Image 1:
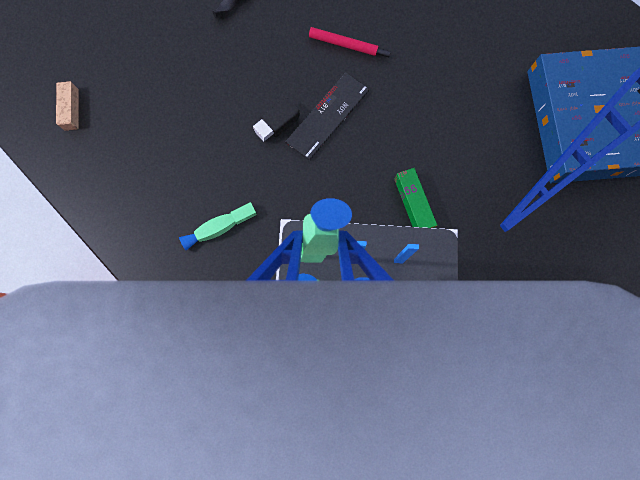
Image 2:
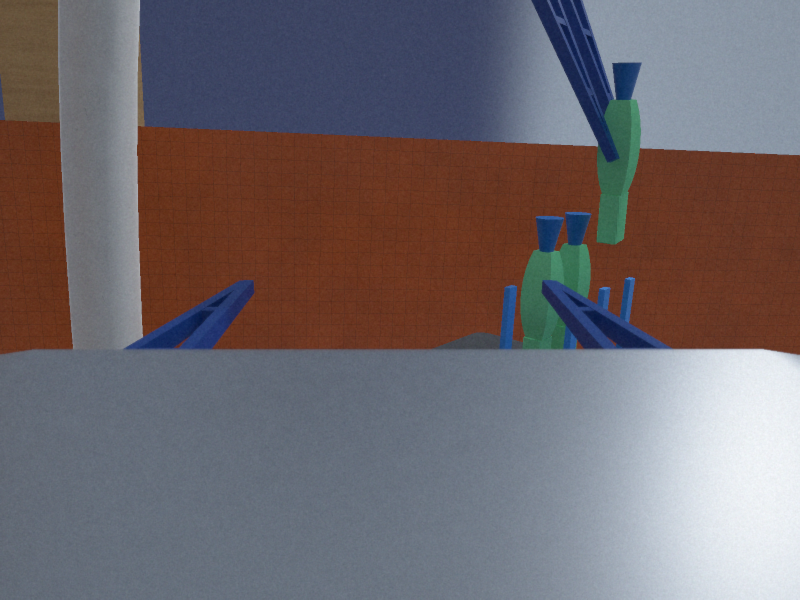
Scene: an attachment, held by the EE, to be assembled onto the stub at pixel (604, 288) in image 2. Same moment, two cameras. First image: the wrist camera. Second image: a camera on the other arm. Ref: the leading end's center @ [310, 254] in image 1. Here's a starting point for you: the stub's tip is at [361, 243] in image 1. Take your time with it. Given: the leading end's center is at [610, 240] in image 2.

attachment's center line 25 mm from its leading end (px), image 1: [315, 243]
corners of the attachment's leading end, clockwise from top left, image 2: [595, 242], [605, 236], [624, 239], [615, 245]
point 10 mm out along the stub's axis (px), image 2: [607, 264]
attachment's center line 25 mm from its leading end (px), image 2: [615, 184]
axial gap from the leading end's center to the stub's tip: 15.7 mm
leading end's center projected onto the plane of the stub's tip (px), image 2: [605, 275]
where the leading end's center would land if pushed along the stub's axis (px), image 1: [311, 259]
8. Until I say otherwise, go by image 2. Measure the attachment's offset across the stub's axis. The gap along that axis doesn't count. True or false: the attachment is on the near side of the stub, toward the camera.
False
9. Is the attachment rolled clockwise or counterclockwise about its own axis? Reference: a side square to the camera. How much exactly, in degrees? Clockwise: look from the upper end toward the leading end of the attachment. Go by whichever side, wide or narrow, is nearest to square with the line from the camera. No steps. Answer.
18° clockwise
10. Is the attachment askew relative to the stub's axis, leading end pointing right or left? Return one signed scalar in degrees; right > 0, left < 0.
2
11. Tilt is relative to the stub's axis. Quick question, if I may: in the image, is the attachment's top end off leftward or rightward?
It is off 2° leftward.
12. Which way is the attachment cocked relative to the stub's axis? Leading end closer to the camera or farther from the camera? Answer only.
farther
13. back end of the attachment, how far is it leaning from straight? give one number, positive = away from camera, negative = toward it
-6°
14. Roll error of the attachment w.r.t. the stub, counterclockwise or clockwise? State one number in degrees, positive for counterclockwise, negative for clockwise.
3
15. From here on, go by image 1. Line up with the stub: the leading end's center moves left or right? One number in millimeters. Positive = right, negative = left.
27.1
